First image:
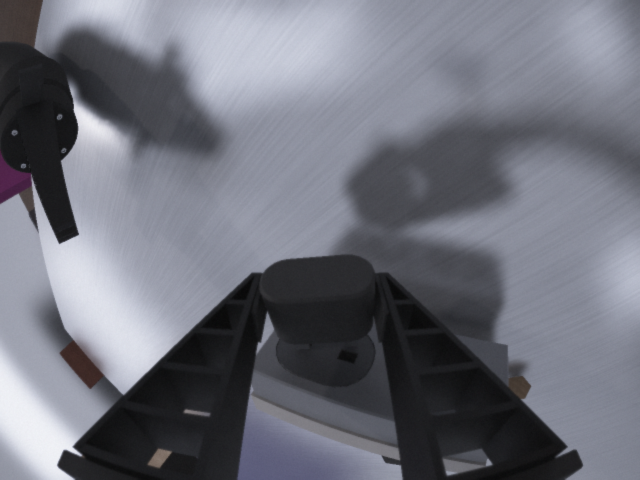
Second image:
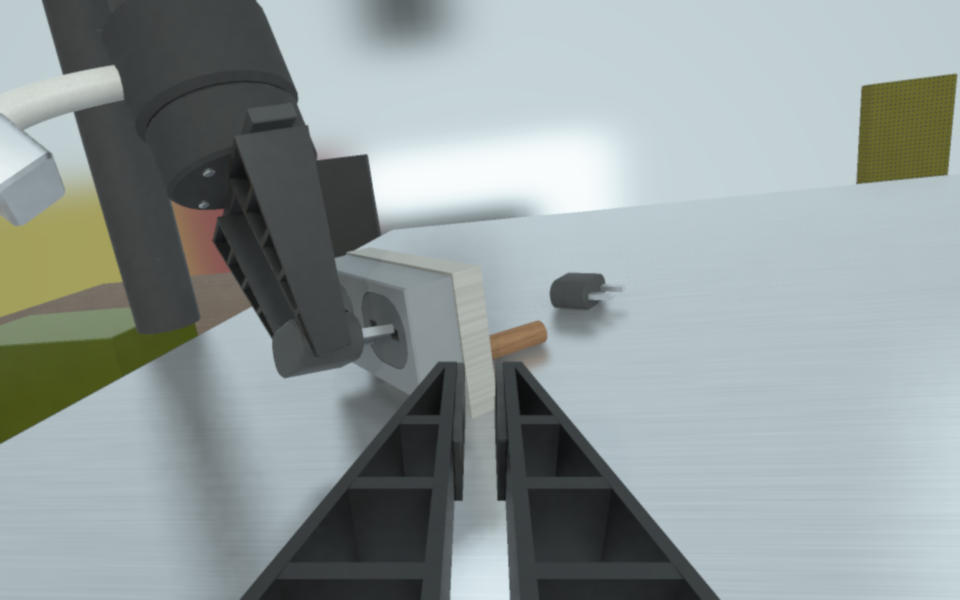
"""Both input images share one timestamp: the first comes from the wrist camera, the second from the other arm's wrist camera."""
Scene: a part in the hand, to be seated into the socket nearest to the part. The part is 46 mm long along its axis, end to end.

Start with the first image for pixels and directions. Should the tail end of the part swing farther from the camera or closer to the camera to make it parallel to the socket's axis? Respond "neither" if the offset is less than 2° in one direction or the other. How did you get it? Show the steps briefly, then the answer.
If it were straight, the part would be seen about 38° from end-on
It's seen about 31° from end-on
Its tail end leans 38 - 31 = 7° closer to the camera, so its tip points farther from the camera
Final answer: Farther
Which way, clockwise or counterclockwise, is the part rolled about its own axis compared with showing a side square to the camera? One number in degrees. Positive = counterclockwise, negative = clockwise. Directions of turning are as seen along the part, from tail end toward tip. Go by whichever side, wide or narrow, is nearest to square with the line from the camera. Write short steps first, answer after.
Across its tip, its midline runs from (296, 346) to (357, 342)
Square to the camera, that would run from (296, 349) to (357, 339)
So it's rolled about 6° clockwise
Final answer: -6
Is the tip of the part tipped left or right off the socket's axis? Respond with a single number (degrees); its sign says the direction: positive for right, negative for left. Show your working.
Tip at (327, 344)
30 mm back along its center line: (320, 304)
If it were straight, that would be at (326, 297)
The difference has a component of 5.4 px left
At about 2.56 px/mm, that's 5.4 / 2.56 = 2.1 mm
Its tail end leans asin(2.1 / 30) = 4° that way, so its tip points right
Final answer: 4
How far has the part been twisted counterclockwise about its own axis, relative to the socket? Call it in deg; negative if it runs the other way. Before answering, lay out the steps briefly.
Across its tip, its midline runs from (296, 346) to (357, 342)
Matched to the socket, that would run from (299, 336) to (356, 353)
So it's rolled about 24° counterclockwise
Final answer: 24
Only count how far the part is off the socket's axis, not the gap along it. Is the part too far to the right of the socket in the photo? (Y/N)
Y
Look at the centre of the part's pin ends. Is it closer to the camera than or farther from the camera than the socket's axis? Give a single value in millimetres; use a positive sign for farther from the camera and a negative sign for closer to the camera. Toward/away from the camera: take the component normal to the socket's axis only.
1.8
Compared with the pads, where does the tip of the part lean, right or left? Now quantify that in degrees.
Right, 6°
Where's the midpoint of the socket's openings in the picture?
(325, 349)
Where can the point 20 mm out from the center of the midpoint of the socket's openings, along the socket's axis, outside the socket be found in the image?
(324, 320)
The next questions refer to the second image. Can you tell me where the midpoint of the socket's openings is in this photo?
(383, 330)
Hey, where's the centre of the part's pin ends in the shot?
(381, 334)
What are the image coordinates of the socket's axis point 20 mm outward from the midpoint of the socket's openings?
(345, 342)
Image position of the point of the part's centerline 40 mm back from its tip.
(300, 347)
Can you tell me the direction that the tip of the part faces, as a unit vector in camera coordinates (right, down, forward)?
[0.80, -0.11, 0.59]
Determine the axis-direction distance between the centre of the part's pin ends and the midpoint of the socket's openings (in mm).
1.3 mm
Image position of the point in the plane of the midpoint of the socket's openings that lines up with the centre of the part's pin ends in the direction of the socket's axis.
(384, 333)
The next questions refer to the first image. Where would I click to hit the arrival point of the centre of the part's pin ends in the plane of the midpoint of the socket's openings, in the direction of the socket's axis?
(327, 346)
